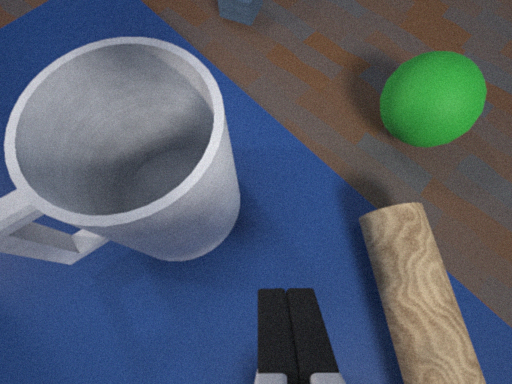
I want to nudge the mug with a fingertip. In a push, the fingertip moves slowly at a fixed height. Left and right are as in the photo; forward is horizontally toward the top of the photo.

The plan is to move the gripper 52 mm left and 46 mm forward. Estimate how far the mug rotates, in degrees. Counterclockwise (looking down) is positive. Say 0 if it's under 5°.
0

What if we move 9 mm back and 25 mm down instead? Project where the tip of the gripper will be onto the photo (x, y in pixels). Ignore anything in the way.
(281, 328)
